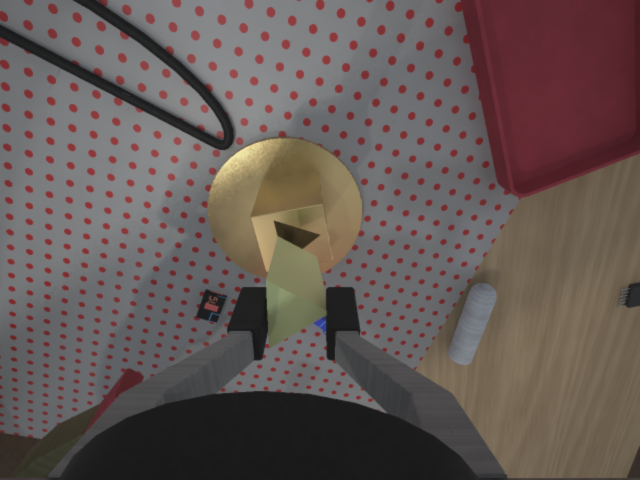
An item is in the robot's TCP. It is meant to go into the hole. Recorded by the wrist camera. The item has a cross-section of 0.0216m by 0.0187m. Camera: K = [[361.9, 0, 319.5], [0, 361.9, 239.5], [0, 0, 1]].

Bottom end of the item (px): [291, 257]
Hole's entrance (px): [292, 239]
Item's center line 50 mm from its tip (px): [289, 291]
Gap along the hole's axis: 21 mm
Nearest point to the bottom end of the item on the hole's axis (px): [292, 259]
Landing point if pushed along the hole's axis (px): [292, 238]
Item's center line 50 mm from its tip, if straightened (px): [287, 324]

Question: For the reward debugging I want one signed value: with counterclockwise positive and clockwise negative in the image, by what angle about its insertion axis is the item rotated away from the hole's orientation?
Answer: -10.1°

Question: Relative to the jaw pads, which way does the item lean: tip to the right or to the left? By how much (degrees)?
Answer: Left, 3.7°

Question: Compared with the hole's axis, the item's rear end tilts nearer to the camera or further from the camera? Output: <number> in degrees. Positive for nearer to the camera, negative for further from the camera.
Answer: 15.6

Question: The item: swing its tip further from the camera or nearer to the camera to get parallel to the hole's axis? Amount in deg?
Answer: Nearer, 15.6°

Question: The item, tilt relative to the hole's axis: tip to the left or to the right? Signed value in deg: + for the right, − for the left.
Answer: -0.1

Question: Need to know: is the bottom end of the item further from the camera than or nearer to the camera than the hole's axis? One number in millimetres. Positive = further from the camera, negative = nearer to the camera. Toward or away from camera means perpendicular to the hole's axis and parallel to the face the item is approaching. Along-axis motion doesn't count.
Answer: -1

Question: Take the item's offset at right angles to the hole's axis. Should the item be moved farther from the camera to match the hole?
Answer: Yes
